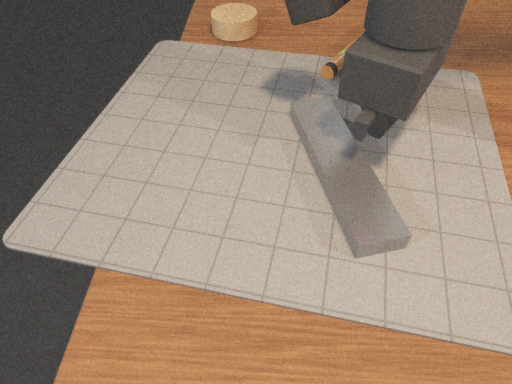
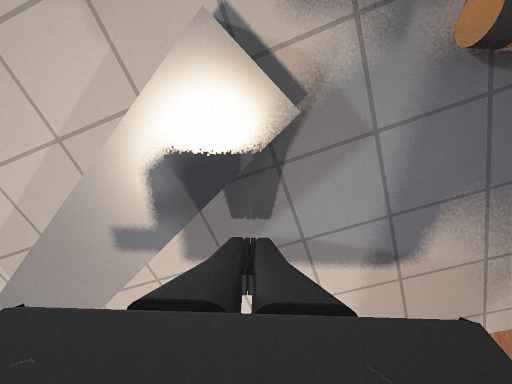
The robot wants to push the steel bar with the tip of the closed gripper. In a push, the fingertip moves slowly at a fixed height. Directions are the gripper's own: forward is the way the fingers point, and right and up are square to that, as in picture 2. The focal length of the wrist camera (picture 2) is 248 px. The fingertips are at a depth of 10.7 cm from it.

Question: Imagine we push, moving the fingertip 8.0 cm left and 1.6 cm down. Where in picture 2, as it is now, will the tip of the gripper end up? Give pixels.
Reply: (78, 271)

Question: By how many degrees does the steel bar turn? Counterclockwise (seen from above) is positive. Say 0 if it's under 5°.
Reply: -16

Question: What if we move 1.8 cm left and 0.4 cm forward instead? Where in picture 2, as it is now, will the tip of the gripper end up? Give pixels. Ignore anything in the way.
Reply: (210, 241)
